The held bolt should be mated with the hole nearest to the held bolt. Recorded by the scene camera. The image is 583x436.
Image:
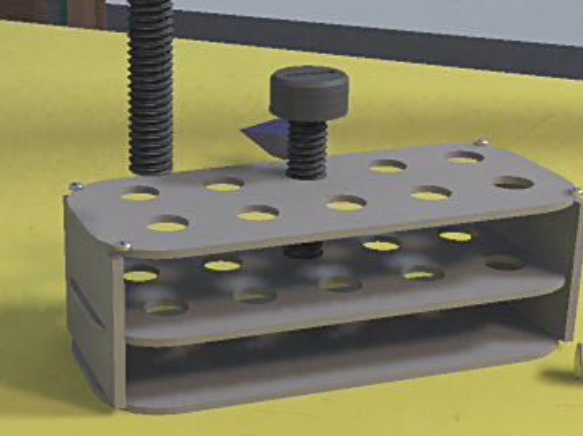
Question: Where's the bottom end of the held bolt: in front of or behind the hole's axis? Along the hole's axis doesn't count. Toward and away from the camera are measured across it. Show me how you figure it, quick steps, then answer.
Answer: Tip at (151, 170), hole at (166, 222)
Gap along the axis ≈ 17.6 mm
Pushed straight in, it lands at (151, 233)
Its miss has a component of 10.5 px toward the viewer
Scale that way ≈ 1.32 px/mm
Offset = 10.5 / 1.32 = 8.0 mm
Answer: In front
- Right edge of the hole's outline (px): (189, 222)
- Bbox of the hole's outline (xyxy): [143, 214, 189, 230]
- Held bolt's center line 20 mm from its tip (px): (150, 95)
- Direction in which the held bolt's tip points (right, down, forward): [0.03, 0.94, 0.35]
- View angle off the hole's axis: 69°
